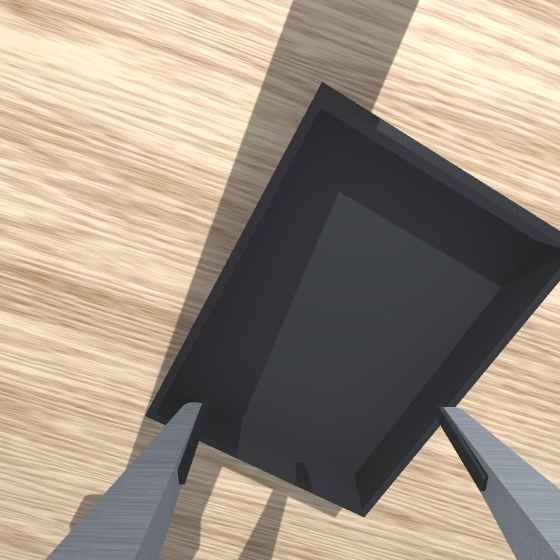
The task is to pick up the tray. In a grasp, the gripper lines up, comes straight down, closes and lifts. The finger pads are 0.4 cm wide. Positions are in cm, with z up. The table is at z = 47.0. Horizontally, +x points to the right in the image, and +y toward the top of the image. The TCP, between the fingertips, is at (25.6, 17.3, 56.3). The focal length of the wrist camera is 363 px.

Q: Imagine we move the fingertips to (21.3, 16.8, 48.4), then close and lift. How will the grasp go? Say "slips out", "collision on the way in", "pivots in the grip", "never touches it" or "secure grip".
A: pivots in the grip

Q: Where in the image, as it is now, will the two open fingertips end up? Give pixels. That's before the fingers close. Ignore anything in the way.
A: (155, 314) and (283, 315)

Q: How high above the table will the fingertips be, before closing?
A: 1.4 cm
